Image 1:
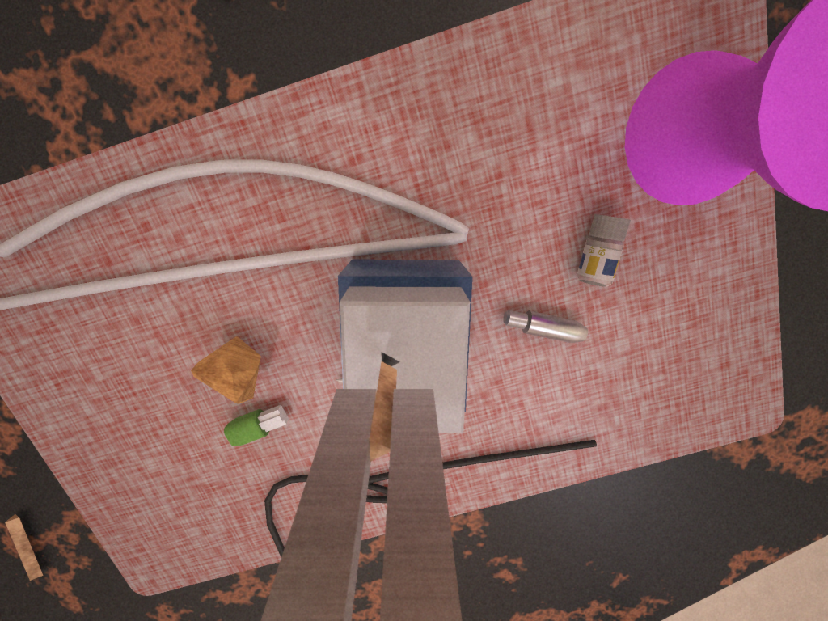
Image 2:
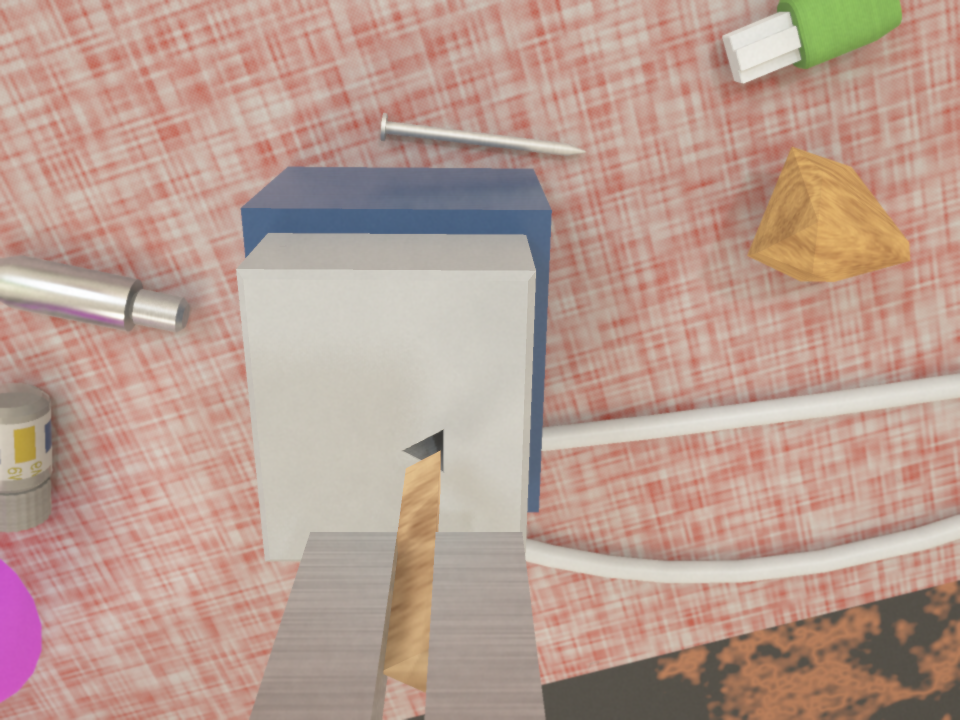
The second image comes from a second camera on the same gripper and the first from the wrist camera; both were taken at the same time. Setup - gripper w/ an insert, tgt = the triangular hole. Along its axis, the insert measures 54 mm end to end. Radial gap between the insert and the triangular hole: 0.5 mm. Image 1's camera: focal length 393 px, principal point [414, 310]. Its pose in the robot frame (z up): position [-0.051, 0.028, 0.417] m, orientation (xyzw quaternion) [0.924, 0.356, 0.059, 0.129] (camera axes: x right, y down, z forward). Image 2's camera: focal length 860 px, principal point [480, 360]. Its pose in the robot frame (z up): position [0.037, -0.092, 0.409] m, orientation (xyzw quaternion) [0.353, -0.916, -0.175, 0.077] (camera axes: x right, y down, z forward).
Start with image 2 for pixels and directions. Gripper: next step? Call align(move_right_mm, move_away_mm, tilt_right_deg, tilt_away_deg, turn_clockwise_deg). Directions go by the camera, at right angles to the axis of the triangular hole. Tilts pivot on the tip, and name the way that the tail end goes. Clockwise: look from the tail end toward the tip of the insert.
align(-0.1, 0.2, 0, 0, 0)
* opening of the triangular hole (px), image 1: [387, 362]
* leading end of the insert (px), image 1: [386, 369]
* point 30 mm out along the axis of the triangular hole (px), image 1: [383, 396]
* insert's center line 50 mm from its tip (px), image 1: [378, 442]
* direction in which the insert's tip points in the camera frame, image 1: [-0.02, -0.28, 0.96]
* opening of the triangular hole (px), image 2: [429, 451]
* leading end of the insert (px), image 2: [428, 468]
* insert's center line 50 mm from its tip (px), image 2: [414, 652]
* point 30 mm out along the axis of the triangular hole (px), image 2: [423, 538]
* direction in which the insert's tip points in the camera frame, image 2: [-0.02, -0.37, 0.93]
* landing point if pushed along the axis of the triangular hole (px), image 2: [430, 450]
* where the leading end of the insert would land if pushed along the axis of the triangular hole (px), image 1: [387, 362]
